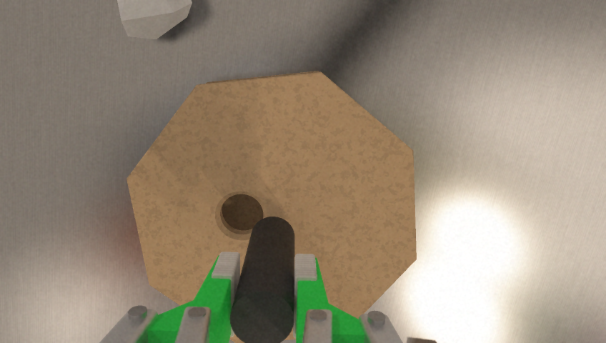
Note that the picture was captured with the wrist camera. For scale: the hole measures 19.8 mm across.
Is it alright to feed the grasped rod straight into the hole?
No. Move the grasped rod 16 mm left and 3 mm toward the camera. Then slide it straight in.
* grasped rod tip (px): [272, 236]
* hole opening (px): [241, 216]
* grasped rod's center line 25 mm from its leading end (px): [269, 264]
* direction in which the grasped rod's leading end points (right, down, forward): [-0.01, -0.25, 0.97]
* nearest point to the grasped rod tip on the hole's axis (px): [238, 223]
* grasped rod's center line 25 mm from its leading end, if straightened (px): [269, 264]
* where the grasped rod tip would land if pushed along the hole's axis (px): [273, 229]
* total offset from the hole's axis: 16 mm
